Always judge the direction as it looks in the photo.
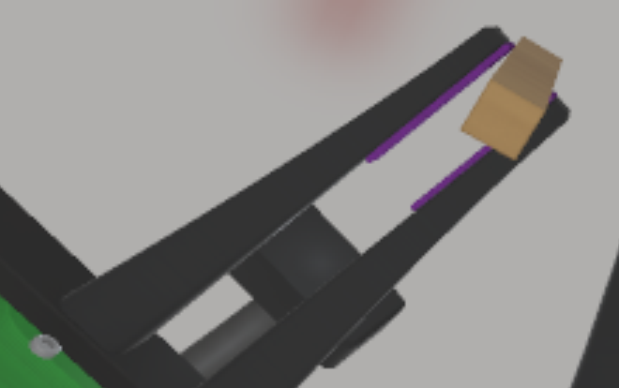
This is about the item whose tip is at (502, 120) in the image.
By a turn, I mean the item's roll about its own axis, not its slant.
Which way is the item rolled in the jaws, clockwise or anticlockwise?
anticlockwise
